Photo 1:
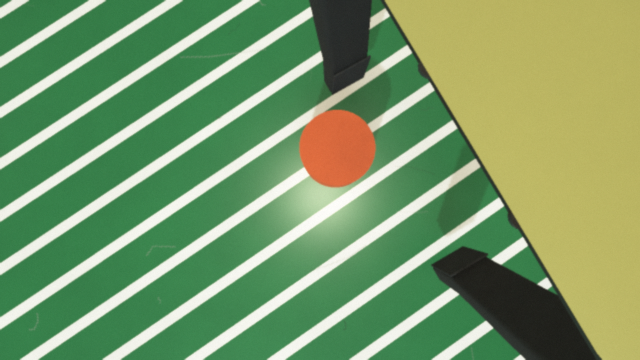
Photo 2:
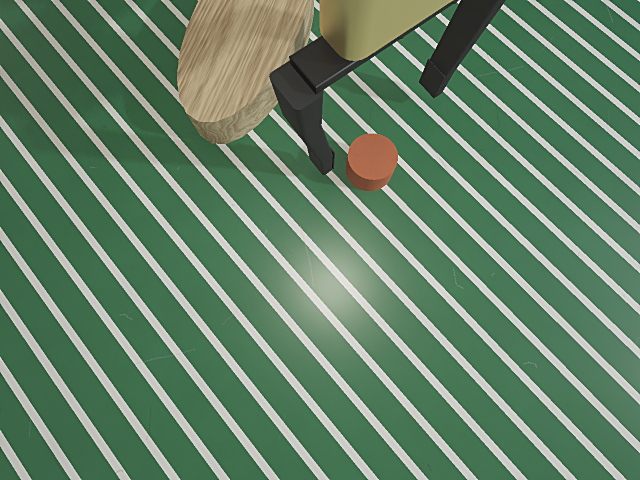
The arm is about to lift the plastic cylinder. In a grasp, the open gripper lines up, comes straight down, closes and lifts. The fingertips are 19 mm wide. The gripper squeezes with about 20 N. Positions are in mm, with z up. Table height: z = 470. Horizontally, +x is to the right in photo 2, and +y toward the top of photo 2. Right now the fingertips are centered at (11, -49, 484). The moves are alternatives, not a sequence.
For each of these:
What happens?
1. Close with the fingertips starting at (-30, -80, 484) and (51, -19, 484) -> A finger catches its edge, and pushes it aside.
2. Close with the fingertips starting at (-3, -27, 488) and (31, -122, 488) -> It's held firmly, and lifts cleanly.
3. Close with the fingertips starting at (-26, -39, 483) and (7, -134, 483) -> It's held firmly, and lifts cleanly.
